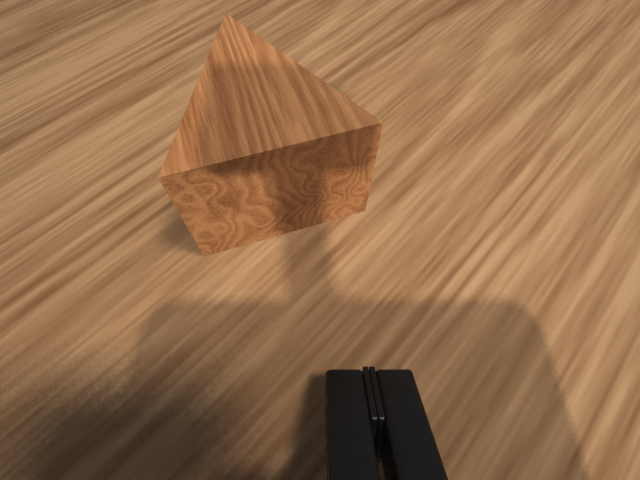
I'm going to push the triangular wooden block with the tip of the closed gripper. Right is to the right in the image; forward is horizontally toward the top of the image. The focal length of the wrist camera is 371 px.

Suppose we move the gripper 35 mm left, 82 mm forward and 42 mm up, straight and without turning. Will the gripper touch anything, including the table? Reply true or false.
true
